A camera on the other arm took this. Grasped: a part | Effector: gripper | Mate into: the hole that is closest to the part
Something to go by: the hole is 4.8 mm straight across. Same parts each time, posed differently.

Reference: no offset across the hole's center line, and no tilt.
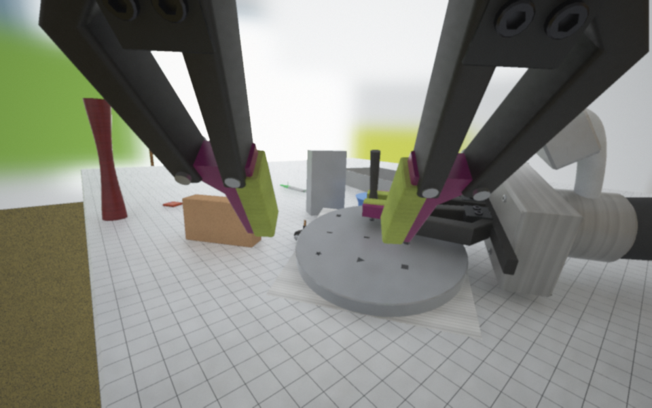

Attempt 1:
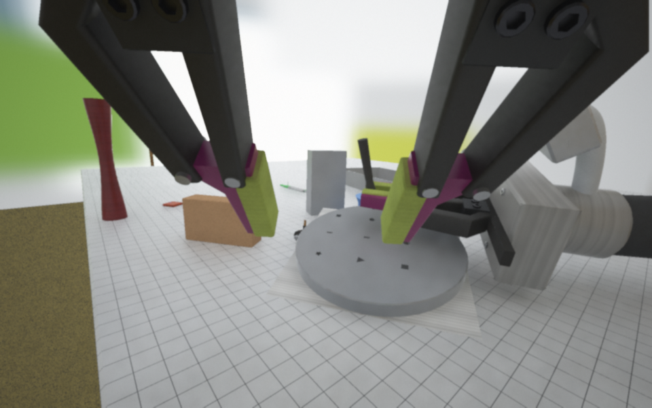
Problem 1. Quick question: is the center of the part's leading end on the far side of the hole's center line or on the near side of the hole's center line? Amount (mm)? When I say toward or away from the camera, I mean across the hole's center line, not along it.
far side, 2.0 mm
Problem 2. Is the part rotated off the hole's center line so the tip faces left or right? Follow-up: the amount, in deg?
right, 11 deg

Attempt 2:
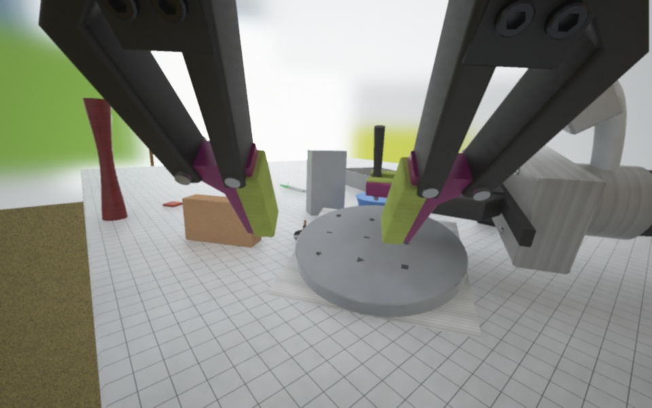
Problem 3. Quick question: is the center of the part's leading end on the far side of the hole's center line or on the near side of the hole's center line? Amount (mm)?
near side, 2.0 mm
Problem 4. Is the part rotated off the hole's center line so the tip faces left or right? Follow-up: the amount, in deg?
0 deg

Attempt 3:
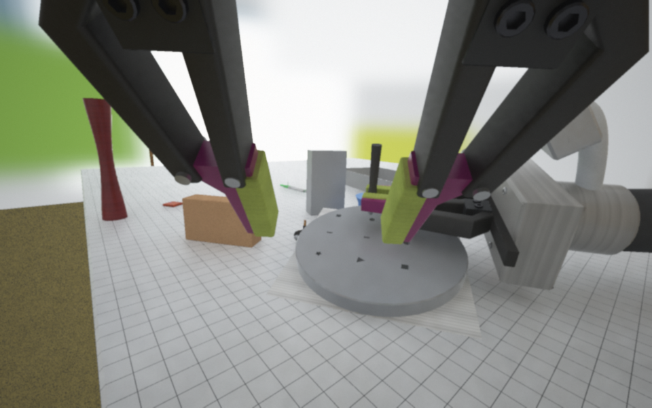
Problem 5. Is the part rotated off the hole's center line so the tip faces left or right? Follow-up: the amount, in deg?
left, 2 deg

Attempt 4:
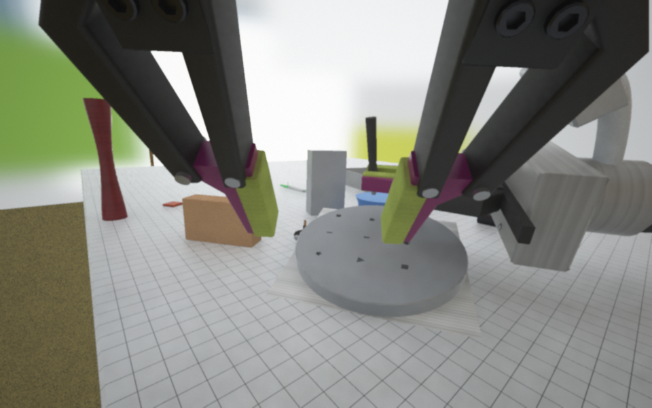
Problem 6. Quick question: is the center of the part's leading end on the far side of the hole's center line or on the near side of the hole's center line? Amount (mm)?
near side, 6.4 mm
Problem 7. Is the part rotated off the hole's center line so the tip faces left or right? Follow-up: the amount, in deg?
right, 4 deg

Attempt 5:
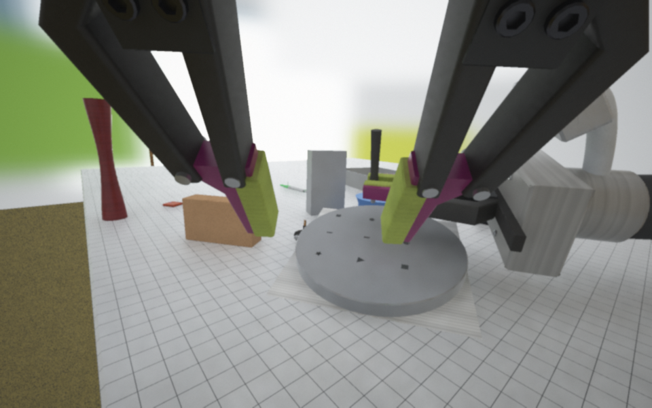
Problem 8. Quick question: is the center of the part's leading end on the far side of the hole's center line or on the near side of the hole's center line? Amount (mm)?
far side, 0.1 mm
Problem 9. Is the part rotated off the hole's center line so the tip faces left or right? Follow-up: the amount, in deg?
0 deg

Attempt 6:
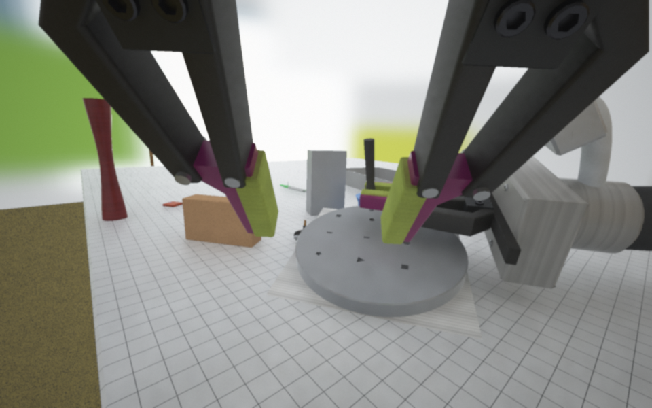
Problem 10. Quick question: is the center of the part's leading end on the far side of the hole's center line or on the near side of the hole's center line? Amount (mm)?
near side, 2.8 mm
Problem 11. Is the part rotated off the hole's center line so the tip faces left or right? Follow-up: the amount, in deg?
right, 4 deg

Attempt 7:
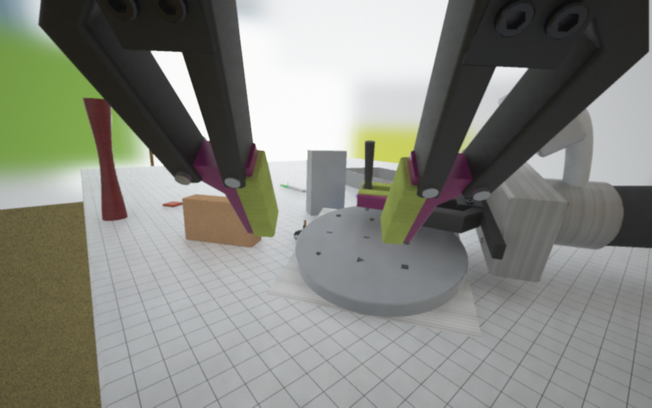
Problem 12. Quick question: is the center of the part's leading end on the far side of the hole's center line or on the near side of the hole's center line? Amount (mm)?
far side, 6.8 mm
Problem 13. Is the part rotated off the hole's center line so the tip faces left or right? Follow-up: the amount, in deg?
0 deg
